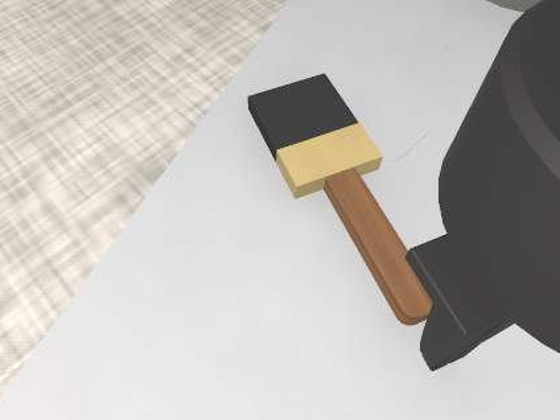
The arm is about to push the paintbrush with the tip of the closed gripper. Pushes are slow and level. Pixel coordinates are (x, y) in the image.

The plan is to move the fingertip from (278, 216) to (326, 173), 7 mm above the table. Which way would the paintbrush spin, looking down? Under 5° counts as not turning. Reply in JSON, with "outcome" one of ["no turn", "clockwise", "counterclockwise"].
{"outcome": "no turn"}
